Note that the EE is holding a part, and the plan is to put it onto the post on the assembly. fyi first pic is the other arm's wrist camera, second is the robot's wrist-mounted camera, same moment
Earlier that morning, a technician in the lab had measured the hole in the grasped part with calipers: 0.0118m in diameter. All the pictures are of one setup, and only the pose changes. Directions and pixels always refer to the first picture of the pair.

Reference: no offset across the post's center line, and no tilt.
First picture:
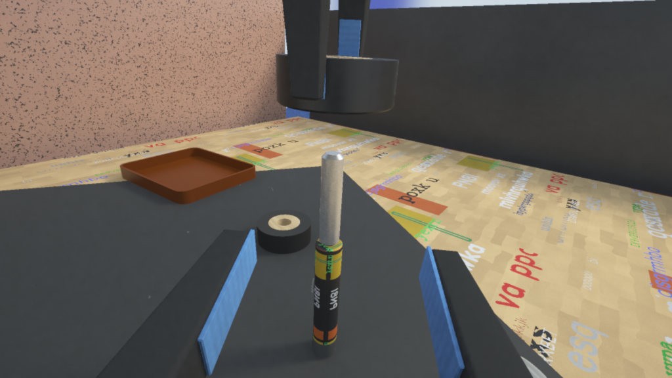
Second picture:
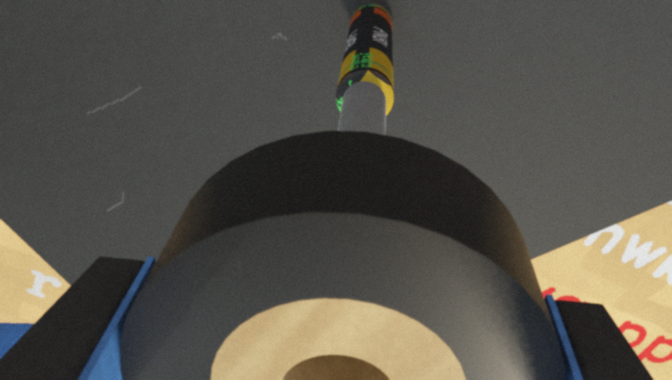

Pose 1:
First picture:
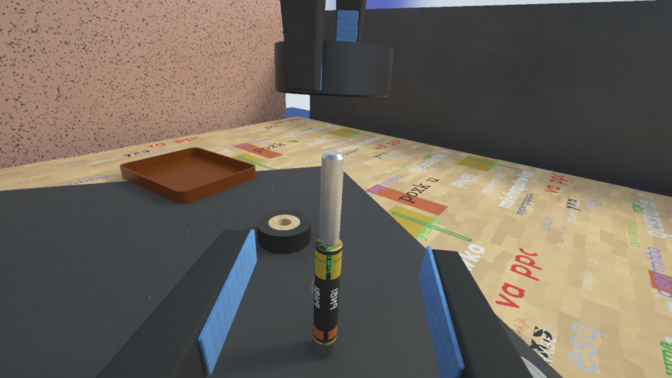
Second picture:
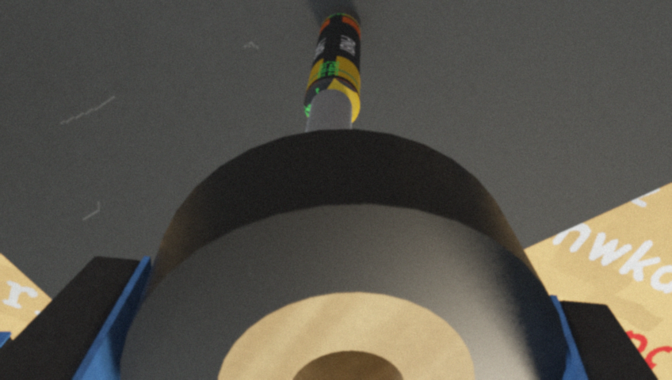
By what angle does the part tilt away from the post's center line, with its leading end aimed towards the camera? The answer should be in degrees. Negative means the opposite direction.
5

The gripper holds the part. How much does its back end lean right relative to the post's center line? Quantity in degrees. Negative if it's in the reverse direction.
0

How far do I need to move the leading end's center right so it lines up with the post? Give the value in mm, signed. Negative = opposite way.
1
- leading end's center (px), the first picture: (332, 94)

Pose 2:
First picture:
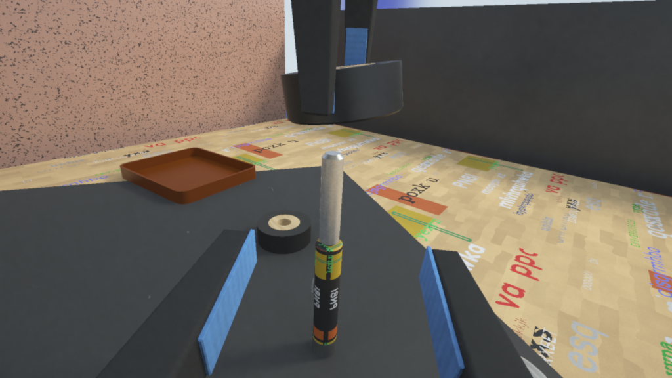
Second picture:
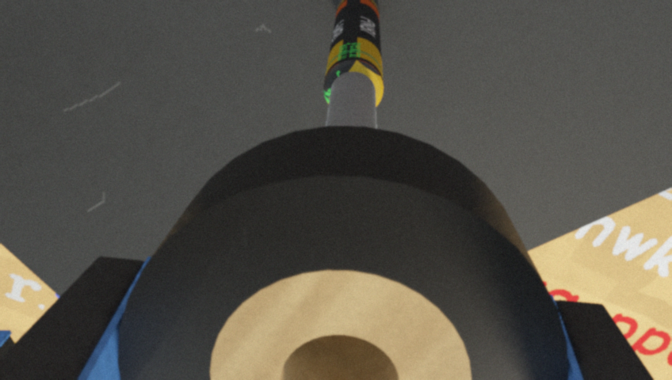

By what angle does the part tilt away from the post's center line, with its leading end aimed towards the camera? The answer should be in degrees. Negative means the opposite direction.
2

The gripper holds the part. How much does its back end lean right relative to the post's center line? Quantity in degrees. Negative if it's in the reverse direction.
-9

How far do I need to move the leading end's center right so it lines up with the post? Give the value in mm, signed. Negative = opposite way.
-4
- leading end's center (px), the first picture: (344, 113)

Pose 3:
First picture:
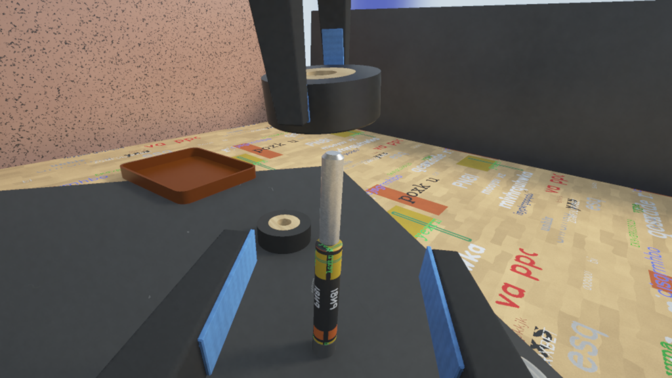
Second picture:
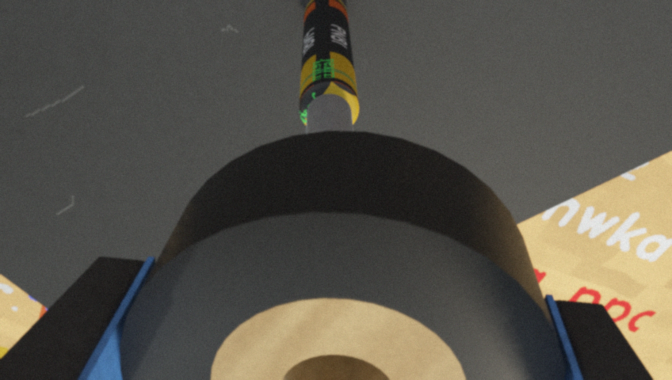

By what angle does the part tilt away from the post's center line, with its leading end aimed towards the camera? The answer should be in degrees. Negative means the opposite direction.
-5

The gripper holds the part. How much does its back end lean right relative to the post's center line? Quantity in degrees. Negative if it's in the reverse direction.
-6

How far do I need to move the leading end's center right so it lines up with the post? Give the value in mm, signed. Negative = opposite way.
4
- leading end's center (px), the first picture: (324, 116)

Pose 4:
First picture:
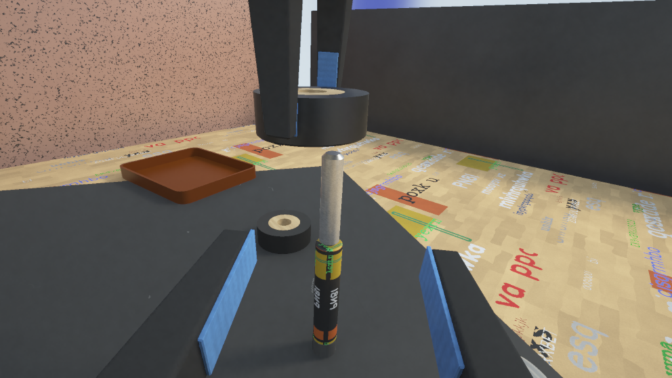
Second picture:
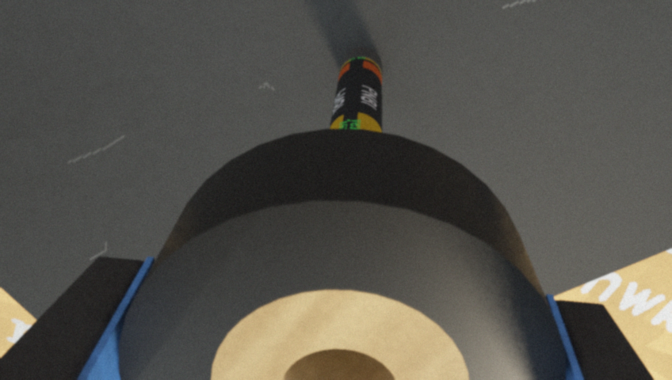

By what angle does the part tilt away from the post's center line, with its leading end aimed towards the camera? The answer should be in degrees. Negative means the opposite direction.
1

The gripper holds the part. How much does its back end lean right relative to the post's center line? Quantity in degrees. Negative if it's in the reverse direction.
-1

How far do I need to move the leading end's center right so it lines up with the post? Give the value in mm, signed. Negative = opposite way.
9
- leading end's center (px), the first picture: (311, 133)
